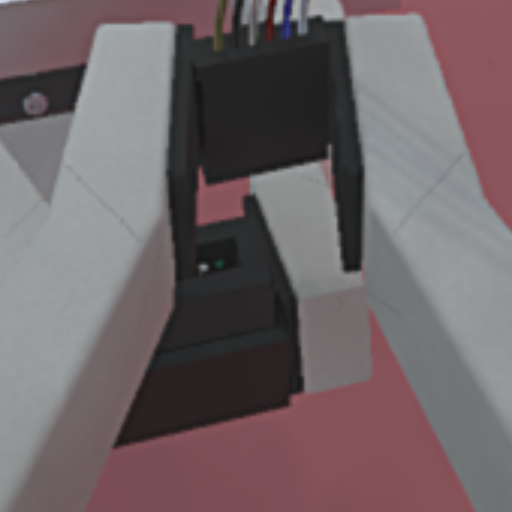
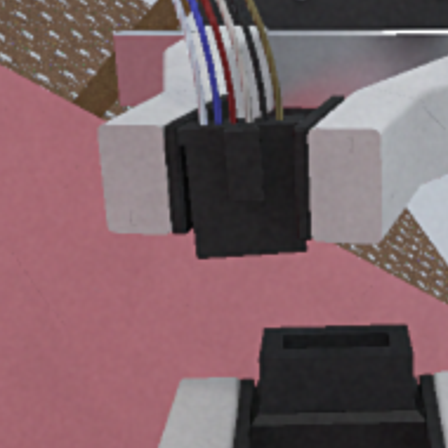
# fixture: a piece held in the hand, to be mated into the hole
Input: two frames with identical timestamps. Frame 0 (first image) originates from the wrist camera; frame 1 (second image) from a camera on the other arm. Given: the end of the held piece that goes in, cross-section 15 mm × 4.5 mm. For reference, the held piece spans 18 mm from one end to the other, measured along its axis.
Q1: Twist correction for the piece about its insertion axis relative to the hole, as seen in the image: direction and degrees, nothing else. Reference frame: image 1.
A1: clockwise 3°
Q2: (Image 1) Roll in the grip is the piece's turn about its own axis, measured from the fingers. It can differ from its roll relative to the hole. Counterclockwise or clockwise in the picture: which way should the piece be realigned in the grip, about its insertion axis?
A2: clockwise
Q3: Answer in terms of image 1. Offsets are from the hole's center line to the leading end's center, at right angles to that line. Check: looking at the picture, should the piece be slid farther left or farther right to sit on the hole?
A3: Farther left
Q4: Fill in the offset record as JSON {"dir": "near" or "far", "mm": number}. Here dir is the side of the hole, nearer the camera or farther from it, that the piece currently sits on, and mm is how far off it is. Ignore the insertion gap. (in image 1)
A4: {"dir": "far", "mm": 2.3}
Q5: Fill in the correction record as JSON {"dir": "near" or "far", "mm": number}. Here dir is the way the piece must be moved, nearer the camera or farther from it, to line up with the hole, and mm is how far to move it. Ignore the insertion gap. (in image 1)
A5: {"dir": "near", "mm": 2.3}
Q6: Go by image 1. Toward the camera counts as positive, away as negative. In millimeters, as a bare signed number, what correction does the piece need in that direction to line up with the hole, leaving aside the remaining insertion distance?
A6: 2.3
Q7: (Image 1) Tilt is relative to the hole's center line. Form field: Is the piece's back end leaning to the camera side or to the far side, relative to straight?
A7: The back end leans 3° to the far side.
